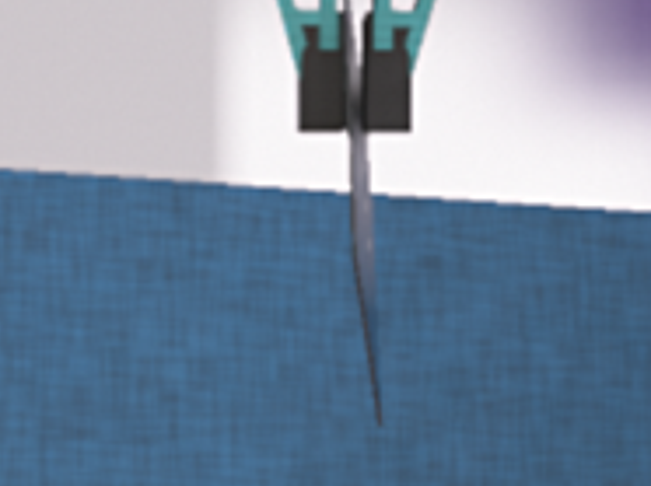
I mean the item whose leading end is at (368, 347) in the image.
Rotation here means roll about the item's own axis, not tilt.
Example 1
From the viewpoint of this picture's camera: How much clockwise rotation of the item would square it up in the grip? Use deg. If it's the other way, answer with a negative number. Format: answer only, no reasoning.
8
